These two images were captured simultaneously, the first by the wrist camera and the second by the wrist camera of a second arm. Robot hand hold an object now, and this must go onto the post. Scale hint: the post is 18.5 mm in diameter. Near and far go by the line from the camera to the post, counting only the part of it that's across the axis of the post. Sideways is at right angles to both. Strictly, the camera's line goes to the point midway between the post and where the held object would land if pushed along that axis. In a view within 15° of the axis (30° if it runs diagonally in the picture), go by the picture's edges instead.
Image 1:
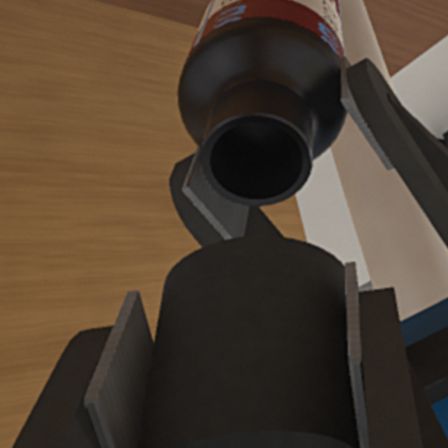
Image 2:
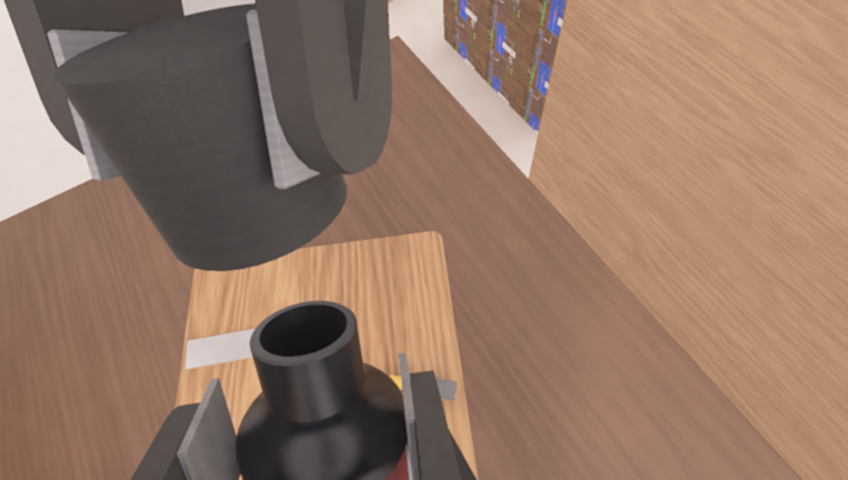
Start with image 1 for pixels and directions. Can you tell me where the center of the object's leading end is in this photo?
[259, 288]
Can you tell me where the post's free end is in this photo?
[257, 162]
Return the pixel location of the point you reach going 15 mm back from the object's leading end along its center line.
[254, 397]
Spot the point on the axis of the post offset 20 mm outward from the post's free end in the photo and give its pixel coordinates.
[246, 239]
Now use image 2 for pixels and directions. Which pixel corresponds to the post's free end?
[304, 328]
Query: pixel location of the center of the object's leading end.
[261, 211]
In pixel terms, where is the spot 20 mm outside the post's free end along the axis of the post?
[281, 224]
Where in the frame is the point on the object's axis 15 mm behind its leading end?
[214, 113]
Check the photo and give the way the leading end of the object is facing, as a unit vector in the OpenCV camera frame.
[0.16, 0.76, 0.63]
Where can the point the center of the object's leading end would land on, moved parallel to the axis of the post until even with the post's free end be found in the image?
[293, 348]
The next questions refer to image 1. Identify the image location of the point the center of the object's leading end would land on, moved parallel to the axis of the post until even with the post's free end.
[269, 187]
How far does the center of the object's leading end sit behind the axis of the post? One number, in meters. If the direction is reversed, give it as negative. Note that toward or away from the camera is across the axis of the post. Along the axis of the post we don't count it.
0.005
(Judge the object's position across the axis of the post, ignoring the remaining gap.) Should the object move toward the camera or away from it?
toward
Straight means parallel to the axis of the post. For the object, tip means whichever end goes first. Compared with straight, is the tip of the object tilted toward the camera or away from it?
The tip is tilted 15.2° toward the camera.
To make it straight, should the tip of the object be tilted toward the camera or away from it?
The tip should be tilted 15.2° away from the camera.
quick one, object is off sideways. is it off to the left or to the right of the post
to the right
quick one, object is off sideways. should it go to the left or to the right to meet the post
to the left
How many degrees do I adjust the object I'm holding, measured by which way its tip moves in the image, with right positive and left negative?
2.8°
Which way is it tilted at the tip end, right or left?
left
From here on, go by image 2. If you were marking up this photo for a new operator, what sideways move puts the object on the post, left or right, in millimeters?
Right, 2 mm
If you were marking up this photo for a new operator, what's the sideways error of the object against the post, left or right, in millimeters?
Left, 2 mm
